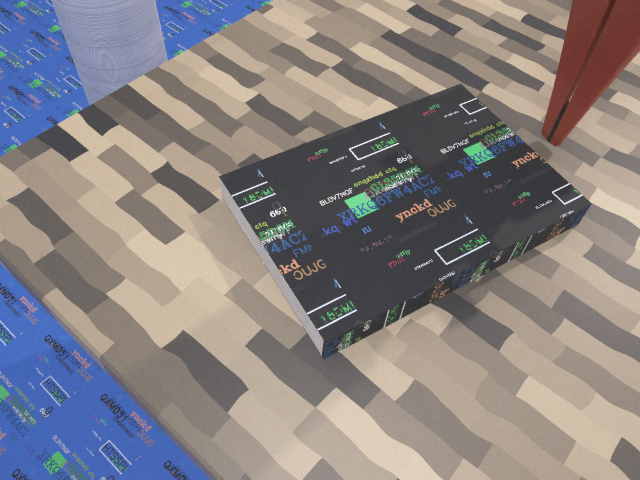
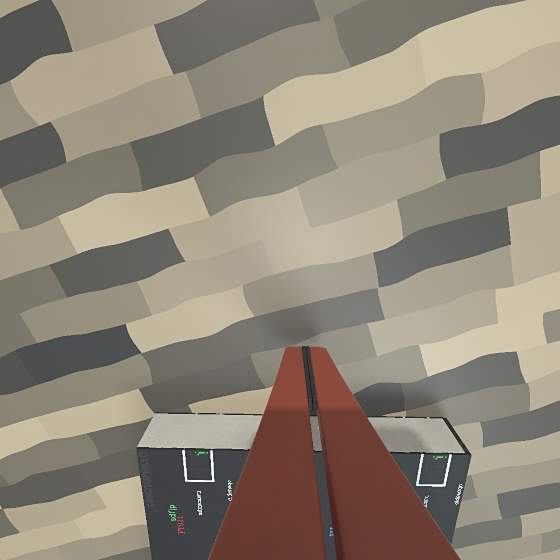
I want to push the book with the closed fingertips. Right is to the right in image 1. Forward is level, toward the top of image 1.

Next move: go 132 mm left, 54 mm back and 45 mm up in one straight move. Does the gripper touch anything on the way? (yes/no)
yes
